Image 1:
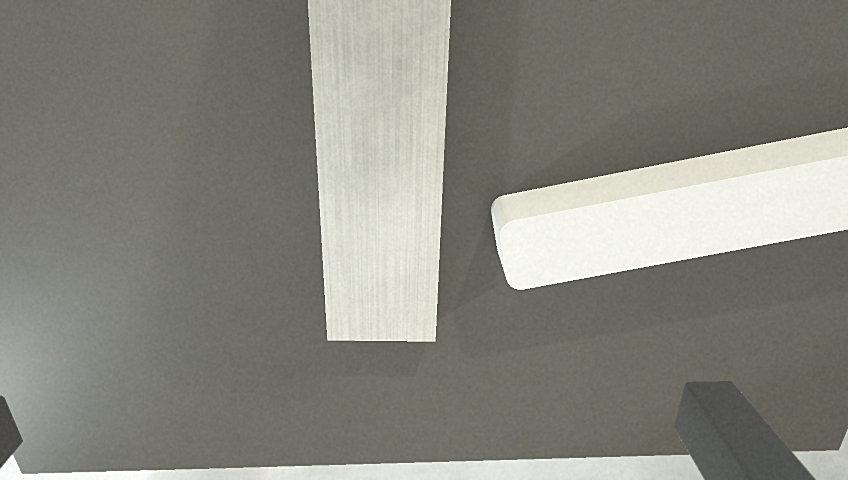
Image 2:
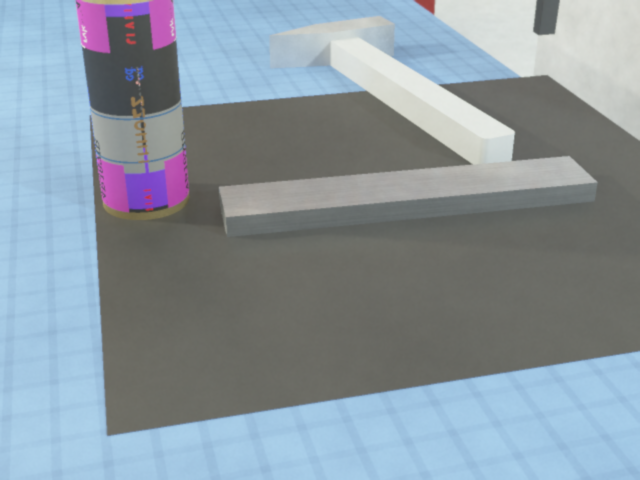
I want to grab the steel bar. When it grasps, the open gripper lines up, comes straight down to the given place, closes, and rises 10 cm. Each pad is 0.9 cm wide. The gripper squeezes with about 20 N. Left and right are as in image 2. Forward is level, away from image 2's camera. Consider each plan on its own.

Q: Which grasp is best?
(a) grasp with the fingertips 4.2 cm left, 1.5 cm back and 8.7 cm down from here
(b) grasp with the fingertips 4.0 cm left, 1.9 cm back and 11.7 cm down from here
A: (b)

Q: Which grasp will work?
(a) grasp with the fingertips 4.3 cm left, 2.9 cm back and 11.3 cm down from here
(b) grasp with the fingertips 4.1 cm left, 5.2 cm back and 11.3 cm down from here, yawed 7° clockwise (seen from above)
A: (a)

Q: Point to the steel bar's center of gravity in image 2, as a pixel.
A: [408, 194]

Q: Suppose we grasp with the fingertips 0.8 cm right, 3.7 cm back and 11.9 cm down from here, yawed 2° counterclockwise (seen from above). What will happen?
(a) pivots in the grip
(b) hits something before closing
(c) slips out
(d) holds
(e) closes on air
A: b

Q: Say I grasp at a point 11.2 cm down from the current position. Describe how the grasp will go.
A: It swings in the fingers, since they grip too far from its center of mass.

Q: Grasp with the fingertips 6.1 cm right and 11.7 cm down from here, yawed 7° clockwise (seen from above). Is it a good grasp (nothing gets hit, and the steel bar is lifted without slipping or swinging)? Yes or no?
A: No

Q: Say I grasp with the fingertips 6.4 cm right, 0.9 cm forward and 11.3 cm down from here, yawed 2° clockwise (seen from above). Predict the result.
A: It swings in the fingers, since they grip too far from its center of mass.

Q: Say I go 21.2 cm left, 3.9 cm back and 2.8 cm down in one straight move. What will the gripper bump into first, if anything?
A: The can
